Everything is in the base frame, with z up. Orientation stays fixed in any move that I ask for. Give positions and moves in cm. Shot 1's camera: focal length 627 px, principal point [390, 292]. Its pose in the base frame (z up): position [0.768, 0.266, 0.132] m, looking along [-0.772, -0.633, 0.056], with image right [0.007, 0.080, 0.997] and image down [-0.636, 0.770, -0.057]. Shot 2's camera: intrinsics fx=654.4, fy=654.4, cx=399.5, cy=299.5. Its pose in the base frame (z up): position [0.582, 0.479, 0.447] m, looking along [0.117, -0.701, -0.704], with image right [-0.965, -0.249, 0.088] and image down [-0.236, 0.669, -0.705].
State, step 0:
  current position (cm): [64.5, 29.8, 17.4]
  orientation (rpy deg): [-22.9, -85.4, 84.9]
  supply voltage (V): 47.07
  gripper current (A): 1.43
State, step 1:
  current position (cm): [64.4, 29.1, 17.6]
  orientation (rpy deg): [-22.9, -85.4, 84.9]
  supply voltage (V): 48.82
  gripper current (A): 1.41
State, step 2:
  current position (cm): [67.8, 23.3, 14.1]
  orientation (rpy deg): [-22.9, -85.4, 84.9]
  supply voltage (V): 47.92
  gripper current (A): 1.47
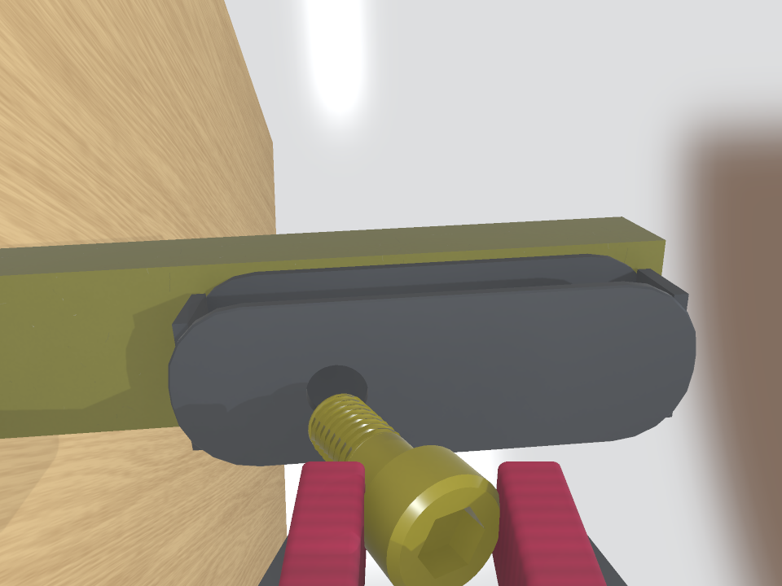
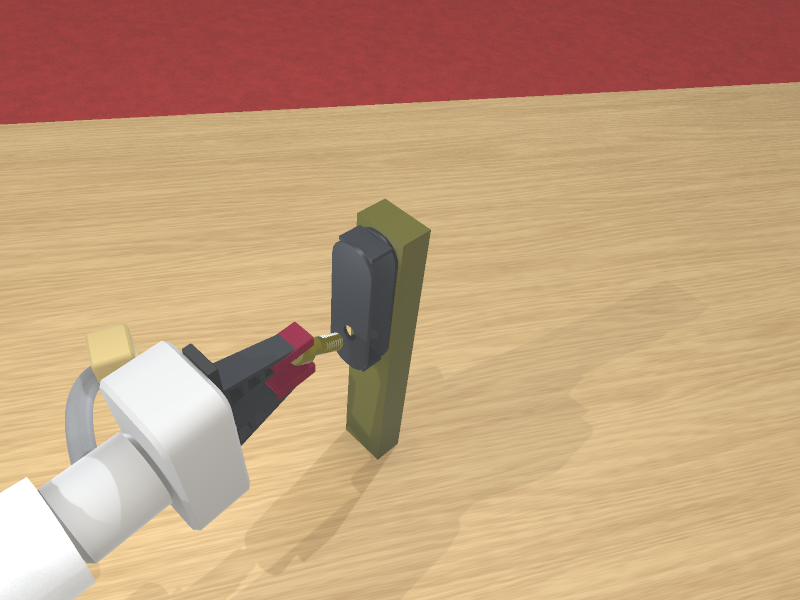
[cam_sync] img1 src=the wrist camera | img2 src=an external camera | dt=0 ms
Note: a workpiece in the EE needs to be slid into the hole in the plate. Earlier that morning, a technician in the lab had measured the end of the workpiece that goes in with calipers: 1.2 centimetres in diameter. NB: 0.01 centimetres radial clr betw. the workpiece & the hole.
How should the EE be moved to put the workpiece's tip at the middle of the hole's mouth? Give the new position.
[67.2, 22.4, 14.1]
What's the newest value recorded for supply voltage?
47.92 V
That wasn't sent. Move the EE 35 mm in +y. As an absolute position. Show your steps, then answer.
Now at [67.8, 23.3, 14.1]
Move by [0.0, 3.5, 0.0]
x: 67.8 + 0.0 = 67.8
y: 23.3 + 3.5 = 26.8
z: 14.1 + 0.0 = 14.1
=> [67.8, 26.8, 14.1]
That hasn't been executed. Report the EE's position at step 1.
[64.4, 29.1, 17.6]
